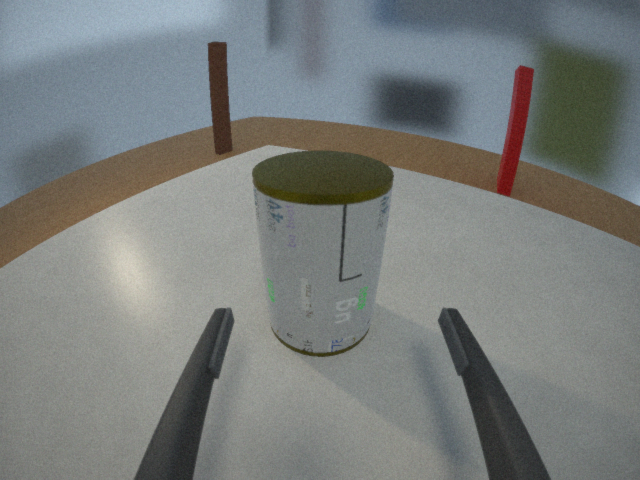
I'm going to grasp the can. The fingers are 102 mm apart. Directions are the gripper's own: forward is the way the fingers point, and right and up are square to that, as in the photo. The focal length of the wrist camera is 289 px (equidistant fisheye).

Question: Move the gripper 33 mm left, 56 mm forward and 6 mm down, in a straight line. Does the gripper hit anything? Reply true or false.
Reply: true

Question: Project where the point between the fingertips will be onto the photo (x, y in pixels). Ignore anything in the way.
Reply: (283, 258)

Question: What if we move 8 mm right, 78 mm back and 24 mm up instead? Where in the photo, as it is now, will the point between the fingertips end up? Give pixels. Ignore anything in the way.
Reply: (387, 471)
